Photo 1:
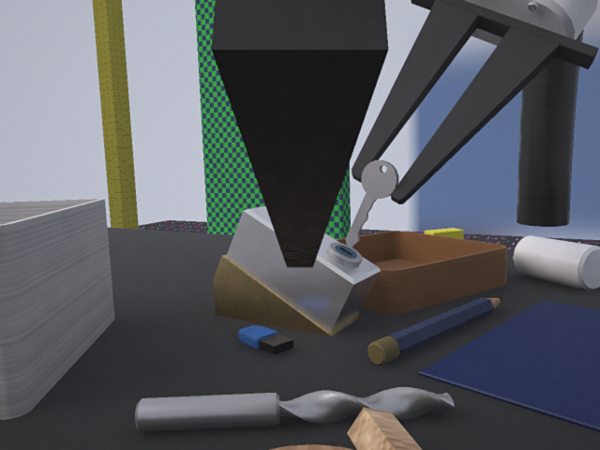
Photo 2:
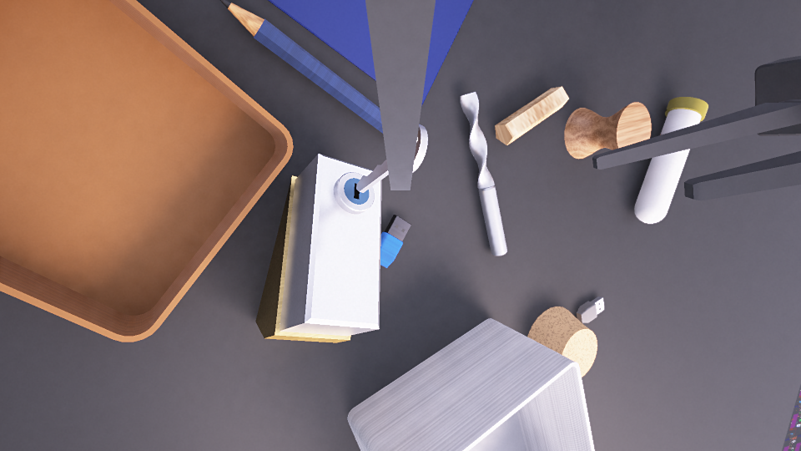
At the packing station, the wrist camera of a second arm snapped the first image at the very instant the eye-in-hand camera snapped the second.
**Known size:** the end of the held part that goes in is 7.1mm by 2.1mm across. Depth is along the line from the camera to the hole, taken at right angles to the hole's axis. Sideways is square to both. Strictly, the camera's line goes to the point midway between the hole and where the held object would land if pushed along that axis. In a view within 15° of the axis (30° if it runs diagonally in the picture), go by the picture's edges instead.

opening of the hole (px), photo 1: [346, 251]
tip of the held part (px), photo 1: [349, 246]
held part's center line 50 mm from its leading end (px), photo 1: [387, 162]
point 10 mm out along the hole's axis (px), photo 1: [353, 235]
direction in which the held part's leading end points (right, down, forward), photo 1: [-0.35, 0.87, 0.35]
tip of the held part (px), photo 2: [358, 187]
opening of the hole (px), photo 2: [356, 191]
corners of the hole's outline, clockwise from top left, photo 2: [354, 182], [359, 184], [359, 199], [353, 198]
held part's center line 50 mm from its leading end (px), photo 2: [423, 137]
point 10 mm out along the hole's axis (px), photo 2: [367, 182]
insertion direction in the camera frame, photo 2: [-0.55, 0.30, 0.78]
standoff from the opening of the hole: 3.0 mm
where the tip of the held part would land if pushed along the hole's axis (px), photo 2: [355, 189]
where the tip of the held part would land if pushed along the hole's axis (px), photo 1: [347, 251]

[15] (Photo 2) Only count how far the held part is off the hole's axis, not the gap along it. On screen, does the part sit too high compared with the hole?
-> Yes

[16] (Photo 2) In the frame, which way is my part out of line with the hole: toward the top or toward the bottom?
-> top

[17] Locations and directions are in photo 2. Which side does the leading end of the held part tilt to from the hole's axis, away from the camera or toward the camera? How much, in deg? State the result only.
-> away, 1 deg

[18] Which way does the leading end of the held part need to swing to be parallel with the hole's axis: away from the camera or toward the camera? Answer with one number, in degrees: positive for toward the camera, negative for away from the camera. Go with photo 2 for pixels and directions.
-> +1

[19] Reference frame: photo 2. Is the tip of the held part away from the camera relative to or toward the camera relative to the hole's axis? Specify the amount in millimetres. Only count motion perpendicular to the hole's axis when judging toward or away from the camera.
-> toward, 0.2 mm

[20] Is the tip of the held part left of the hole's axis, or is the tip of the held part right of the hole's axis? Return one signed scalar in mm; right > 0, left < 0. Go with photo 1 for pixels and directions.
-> +0.7

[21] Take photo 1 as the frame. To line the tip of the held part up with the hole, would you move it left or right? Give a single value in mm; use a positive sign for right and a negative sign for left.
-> -0.7
